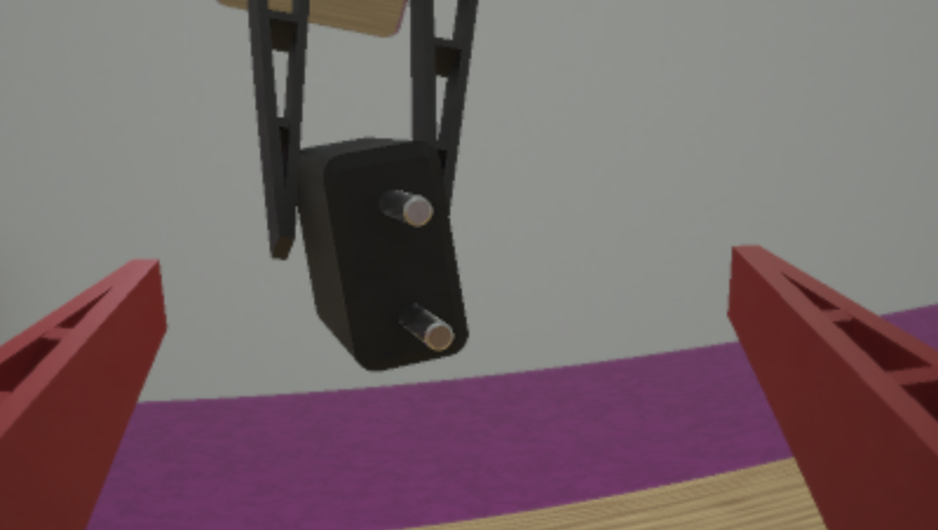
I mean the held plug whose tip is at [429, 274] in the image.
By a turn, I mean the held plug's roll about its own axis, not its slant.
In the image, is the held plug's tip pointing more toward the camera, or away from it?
Toward
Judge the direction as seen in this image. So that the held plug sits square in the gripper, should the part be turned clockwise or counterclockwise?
Clockwise
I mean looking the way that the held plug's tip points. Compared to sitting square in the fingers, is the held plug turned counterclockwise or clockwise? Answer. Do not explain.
Clockwise
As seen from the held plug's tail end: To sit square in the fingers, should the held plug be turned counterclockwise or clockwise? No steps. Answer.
Counterclockwise
